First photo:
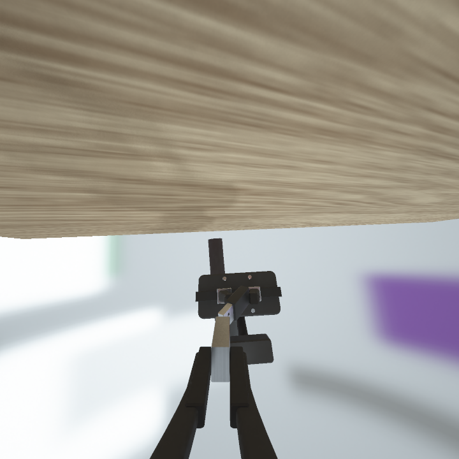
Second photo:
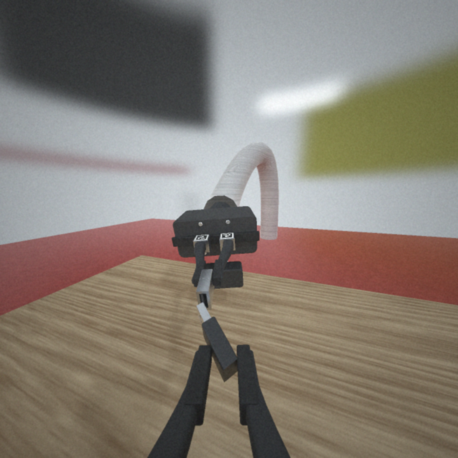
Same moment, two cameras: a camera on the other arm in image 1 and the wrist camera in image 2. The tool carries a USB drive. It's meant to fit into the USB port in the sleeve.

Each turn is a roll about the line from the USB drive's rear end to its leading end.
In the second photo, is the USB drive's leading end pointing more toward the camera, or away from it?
Away
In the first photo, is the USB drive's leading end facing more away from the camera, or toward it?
Toward
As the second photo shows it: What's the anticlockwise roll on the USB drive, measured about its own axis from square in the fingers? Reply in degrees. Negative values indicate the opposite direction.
0
